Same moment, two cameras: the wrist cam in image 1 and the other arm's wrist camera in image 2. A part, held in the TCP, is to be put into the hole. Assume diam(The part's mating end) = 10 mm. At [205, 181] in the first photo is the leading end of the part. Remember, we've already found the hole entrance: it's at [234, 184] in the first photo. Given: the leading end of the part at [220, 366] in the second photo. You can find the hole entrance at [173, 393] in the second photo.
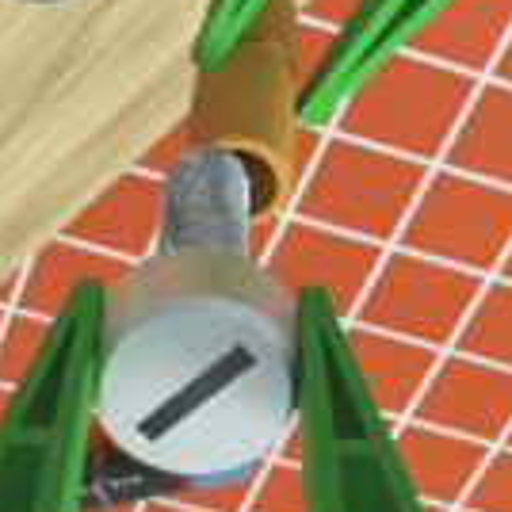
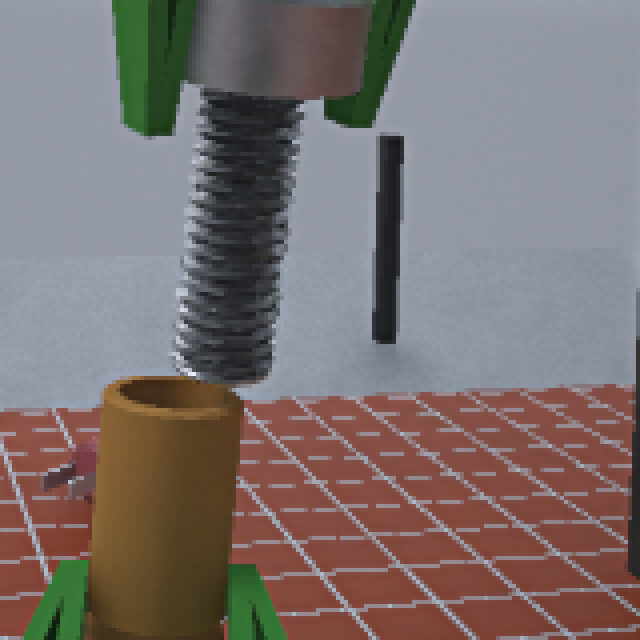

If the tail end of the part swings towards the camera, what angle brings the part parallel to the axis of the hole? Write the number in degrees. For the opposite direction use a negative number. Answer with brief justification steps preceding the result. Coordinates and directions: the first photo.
If it were straight, the part would be seen about 38° from end-on
It's seen about 30° from end-on
Its tail end leans 38 - 30 = 8° nearer to the camera, so its tip points further from the camera
Final answer: -8
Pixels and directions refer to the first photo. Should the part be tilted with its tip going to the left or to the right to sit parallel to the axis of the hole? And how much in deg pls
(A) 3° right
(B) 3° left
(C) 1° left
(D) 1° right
A
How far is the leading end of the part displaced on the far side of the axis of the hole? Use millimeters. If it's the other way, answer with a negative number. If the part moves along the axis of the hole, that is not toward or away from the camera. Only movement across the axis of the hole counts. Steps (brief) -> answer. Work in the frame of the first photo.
The first photo: tip at [205, 181], hole at [234, 184]
The second photo: tip at [220, 366], hole at [173, 393]
Let g be the gap along the axis, d the offset away from the first photo's camera, and s the offset to the right in the first photo
s ≈ -3.5 mm
In the first photo it looks 0.0 mm out along the axis: 0.62 g + 0.79 d + 0.01 s = 0.0
In the second photo it looks 2.8 mm out along the axis: 0.96 g + 0.24 d - 0.13 s = 2.8
Solving: g = 3.0 mm, d = -2.3 mm
Final answer: -2.3
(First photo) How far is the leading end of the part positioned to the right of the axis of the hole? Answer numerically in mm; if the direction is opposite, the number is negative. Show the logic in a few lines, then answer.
Tip at [205, 181], hole at [234, 184]
Gap along the axis ≈ 3.1 mm
Pushed straight in, it lands at [207, 164]
Its miss has a component of 29.1 px to the left
Scale that way ≈ 8.43 px/mm
Offset = 29.1 / 8.43 = 3.5 mm
Final answer: -3.5
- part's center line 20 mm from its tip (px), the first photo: [200, 281]
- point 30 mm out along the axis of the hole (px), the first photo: [214, 376]
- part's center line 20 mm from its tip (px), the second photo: [244, 163]
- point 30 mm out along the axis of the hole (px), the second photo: [200, 78]
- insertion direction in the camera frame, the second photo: [-0.08, 0.99, 0.09]
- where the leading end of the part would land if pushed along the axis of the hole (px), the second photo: [217, 398]
